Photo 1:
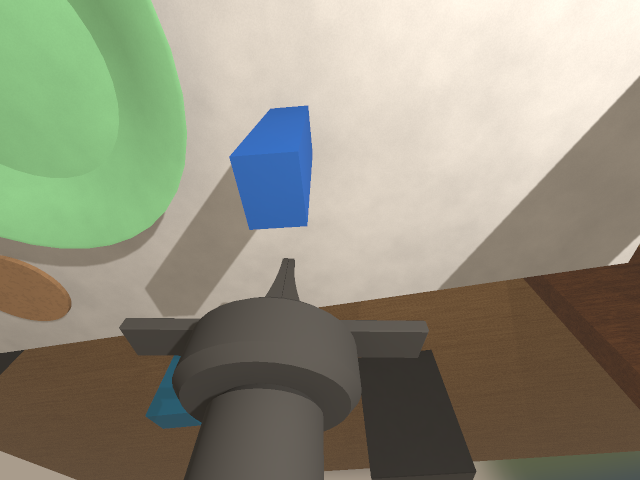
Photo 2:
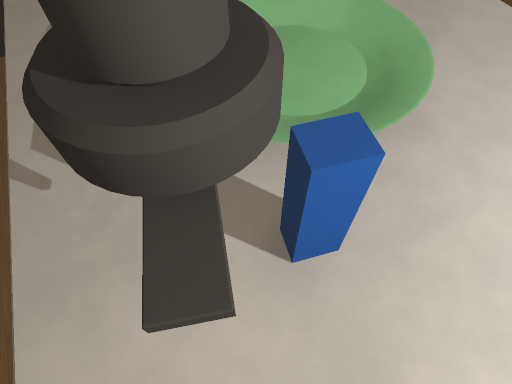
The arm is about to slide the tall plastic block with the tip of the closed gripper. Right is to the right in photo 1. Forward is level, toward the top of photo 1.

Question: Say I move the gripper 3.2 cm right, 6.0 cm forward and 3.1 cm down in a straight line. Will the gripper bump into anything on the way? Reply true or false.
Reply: true
